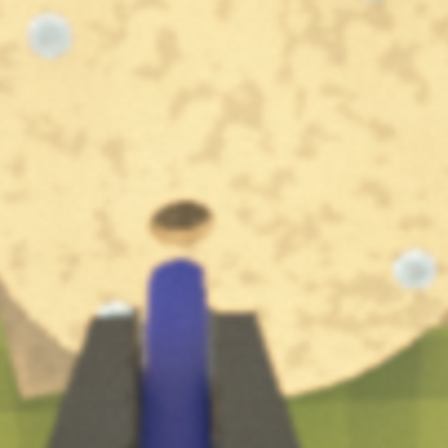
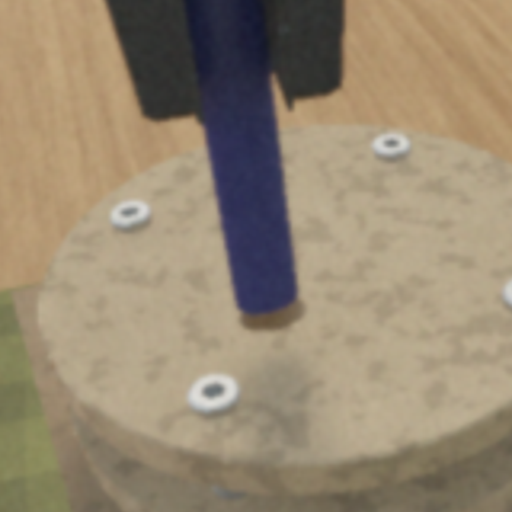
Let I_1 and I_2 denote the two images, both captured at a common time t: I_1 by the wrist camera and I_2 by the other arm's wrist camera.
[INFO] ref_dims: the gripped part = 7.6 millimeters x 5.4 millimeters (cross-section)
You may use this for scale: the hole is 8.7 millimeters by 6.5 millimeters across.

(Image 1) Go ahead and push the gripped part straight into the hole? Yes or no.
No. Move the gripped part 0.7 mm to the right and 4.8 mm toward the viewer. Then guide it straight in.
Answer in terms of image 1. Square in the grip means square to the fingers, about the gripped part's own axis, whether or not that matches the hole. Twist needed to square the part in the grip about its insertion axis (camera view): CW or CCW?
CW
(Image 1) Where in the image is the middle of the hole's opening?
[182, 223]
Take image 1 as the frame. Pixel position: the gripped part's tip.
[177, 277]
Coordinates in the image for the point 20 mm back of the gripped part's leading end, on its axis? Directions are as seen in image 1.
[176, 350]
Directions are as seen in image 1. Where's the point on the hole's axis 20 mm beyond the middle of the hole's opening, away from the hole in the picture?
[182, 290]
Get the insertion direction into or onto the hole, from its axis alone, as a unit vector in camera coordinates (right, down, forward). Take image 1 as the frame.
[-0.03, -0.43, 0.90]
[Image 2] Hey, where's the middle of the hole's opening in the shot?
[272, 313]
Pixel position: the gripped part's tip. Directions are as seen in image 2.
[267, 298]
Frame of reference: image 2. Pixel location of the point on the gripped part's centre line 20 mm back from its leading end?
[243, 142]
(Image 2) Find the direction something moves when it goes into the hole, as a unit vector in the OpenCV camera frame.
[0.03, 0.72, 0.69]
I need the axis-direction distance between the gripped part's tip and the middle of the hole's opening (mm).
6.2
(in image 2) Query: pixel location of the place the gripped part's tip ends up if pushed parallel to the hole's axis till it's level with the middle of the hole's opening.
[273, 338]
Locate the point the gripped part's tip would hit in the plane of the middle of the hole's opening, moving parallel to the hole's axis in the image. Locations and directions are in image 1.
[177, 257]
